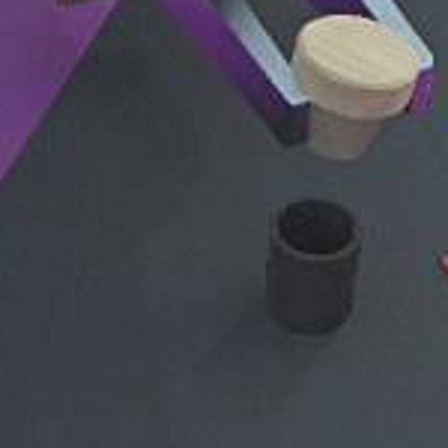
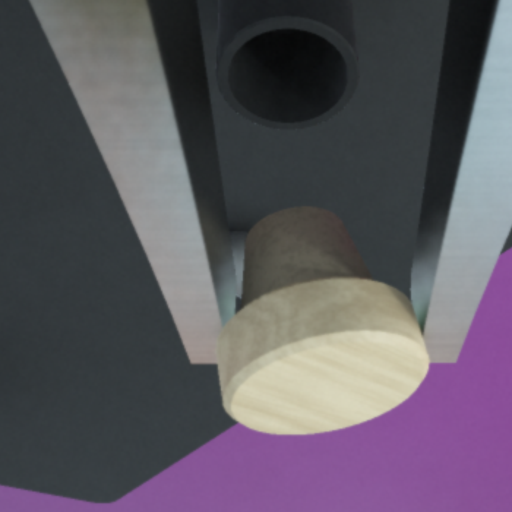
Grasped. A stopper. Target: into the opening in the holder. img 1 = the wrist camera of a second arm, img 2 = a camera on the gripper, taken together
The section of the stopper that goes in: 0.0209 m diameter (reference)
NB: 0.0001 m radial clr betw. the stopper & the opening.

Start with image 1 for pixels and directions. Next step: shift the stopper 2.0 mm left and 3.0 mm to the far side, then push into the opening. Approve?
Not yet. Swing the stopper's rear end 8° left and 3° to the near side, pivoting on its leading end. Then make that move, and guide it straight in.

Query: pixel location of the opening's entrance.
(316, 227)

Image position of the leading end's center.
(333, 139)

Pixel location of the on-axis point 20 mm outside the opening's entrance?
(322, 170)

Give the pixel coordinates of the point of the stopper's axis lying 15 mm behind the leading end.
(347, 90)

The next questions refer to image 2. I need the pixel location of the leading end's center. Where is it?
(295, 239)

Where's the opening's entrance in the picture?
(288, 78)

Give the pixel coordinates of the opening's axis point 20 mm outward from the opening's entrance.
(290, 161)

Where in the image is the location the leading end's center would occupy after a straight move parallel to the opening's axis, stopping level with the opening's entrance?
(290, 94)

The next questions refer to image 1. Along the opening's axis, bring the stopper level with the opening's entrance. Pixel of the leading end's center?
(322, 235)

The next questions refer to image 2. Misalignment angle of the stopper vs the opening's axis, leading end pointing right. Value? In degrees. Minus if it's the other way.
-8
